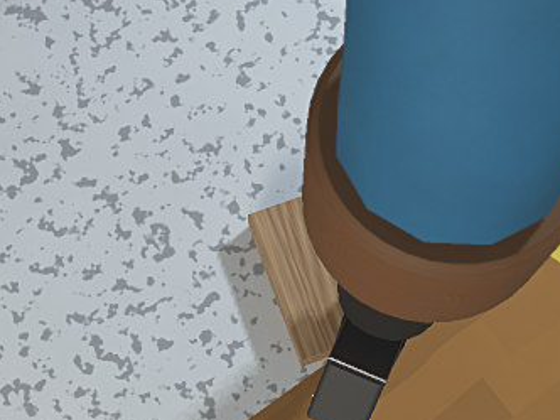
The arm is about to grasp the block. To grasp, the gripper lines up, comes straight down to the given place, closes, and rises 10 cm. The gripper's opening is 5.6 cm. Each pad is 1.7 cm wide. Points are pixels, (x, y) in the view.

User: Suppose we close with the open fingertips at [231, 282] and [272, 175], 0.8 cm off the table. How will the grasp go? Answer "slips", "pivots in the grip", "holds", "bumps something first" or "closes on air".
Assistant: slips
